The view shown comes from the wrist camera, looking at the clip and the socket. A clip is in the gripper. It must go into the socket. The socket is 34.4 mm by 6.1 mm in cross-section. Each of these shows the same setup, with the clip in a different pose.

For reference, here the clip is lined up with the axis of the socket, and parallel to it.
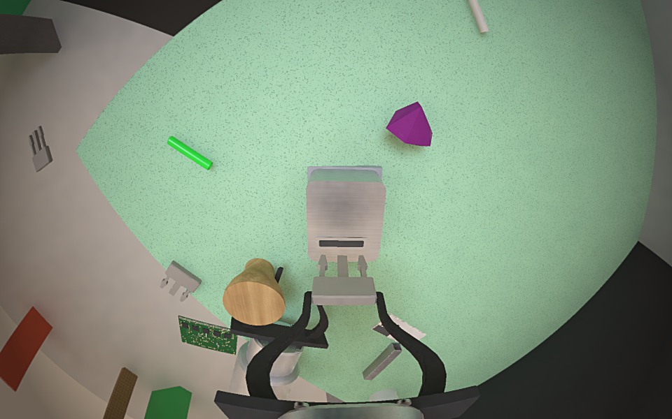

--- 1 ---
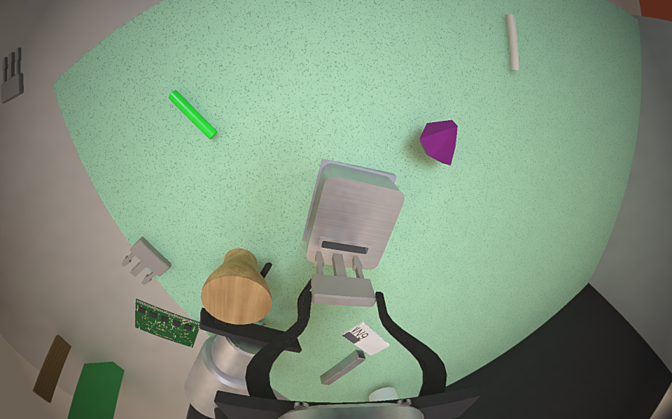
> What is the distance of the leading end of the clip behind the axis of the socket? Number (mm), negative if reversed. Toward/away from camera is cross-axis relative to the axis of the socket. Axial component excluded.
+1.4

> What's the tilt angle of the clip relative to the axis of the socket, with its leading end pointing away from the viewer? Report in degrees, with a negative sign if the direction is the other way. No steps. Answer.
-1.2

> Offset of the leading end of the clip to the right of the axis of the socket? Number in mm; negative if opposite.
-6.9

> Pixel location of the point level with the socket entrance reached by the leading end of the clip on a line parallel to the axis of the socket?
[336, 251]

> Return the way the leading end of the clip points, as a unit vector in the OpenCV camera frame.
[-0.10, -0.46, 0.88]

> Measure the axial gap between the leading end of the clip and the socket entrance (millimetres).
5.9

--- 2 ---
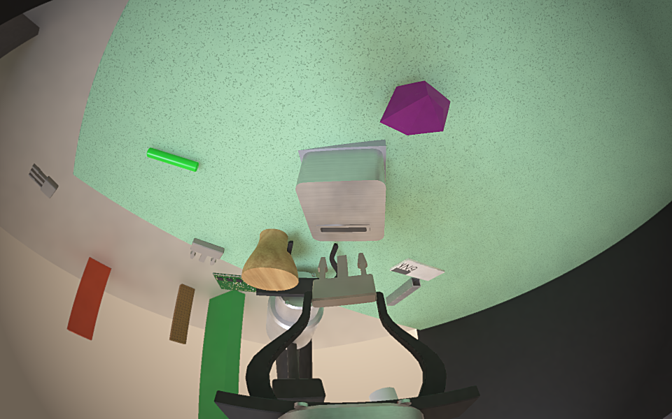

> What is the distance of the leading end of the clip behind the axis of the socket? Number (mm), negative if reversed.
+2.8

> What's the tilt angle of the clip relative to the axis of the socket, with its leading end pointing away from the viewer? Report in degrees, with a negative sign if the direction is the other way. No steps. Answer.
+26.8

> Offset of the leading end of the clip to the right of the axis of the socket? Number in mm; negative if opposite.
+0.5

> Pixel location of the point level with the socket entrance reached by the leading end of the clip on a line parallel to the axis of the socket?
[343, 231]

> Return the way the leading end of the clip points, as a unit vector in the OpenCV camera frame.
[-0.01, -0.42, 0.91]

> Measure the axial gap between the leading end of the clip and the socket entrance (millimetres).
21.9

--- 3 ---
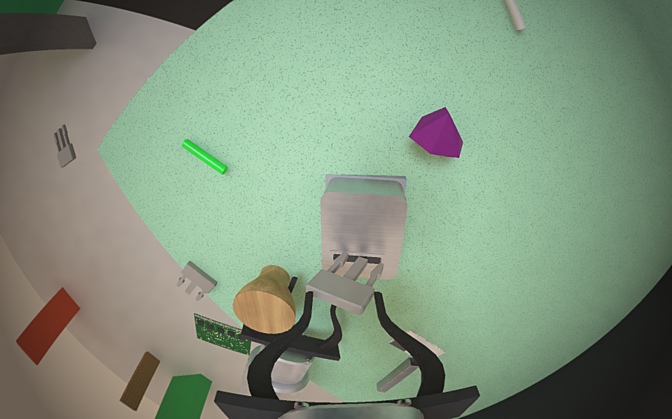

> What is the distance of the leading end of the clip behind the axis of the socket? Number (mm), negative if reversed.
-3.6

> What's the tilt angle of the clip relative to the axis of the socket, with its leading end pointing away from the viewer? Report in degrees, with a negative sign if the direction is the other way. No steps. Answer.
-1.8

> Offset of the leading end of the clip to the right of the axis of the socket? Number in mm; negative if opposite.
+4.4

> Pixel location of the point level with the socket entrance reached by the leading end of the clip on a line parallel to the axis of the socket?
[363, 255]

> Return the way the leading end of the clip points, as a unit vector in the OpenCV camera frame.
[0.48, -0.39, 0.78]

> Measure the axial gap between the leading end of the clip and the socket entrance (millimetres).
5.5
